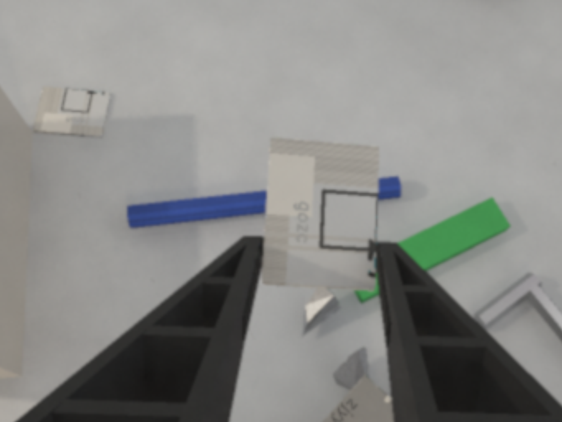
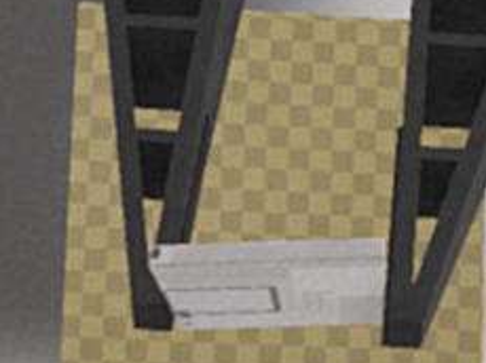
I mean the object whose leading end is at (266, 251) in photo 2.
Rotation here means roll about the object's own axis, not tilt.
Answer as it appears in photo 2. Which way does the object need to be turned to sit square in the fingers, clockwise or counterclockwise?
clockwise
